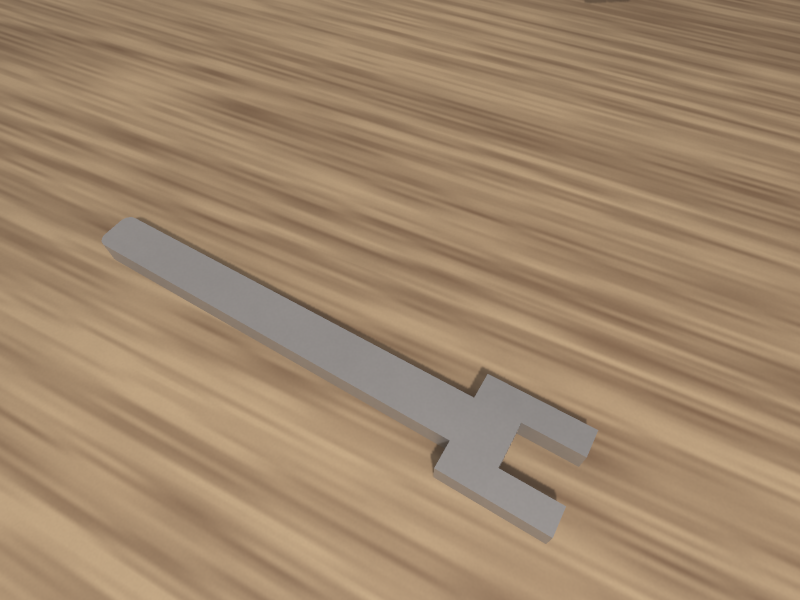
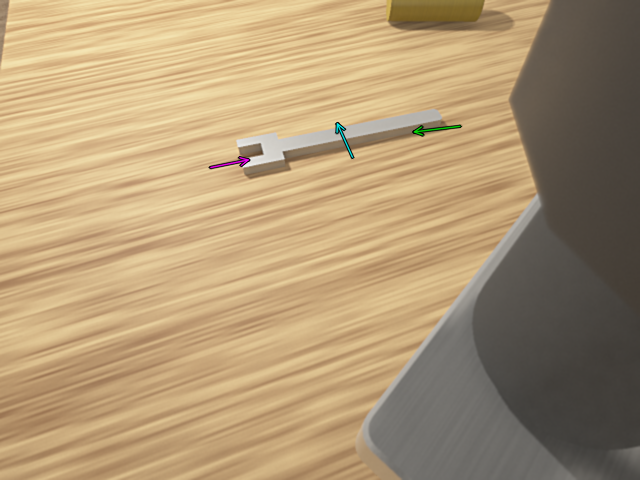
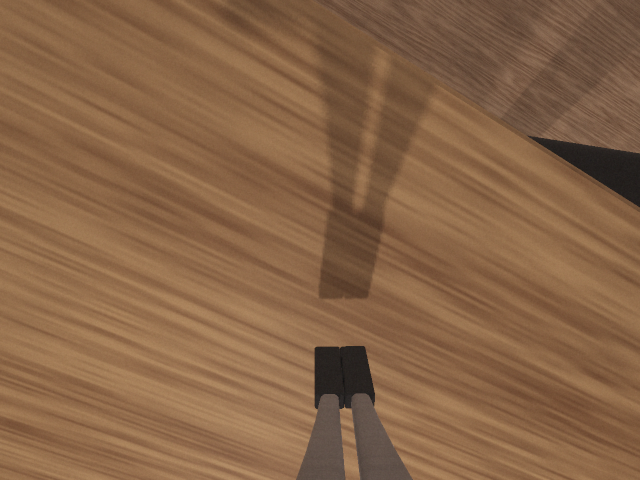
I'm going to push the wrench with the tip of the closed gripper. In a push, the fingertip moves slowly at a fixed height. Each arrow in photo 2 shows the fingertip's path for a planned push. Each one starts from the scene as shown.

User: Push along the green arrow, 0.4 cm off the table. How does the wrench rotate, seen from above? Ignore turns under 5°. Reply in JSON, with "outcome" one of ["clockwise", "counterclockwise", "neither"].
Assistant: {"outcome": "neither"}

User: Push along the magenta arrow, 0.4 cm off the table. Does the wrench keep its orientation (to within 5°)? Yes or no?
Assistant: Yes

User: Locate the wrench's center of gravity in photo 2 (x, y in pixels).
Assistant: (333, 138)
